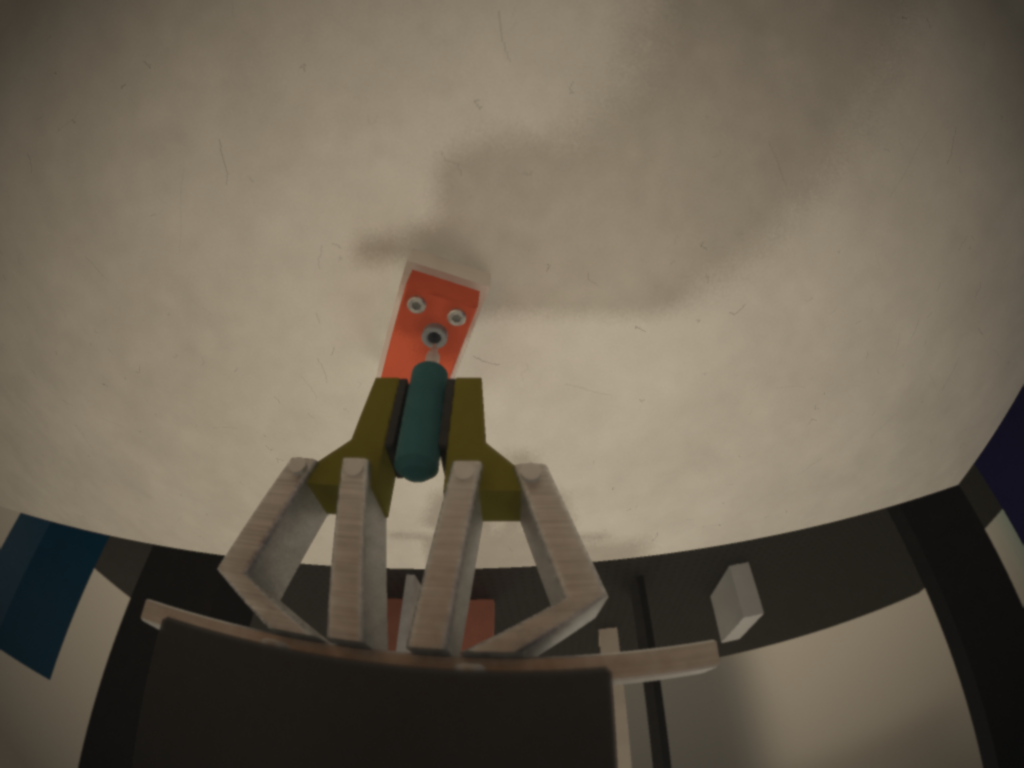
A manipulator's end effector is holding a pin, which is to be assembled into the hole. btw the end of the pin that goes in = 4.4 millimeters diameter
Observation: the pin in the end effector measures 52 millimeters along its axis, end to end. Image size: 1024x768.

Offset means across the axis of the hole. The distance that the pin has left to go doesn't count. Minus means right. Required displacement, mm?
1 mm

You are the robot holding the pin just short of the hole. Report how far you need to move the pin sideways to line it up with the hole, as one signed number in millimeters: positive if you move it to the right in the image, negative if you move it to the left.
-1 mm

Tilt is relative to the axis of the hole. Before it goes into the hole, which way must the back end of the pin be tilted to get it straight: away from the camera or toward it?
The back end must be tilted 1.8° toward the camera.

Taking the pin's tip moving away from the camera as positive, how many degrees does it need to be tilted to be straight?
1.8°

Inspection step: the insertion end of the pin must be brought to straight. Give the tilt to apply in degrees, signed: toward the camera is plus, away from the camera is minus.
-1.8°

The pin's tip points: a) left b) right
a

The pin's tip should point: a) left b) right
b

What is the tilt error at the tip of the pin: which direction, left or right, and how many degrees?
Left, 2.5°

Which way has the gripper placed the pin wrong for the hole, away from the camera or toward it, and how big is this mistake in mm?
Toward the camera, 4 mm.

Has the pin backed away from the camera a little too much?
No

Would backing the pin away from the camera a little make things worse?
No
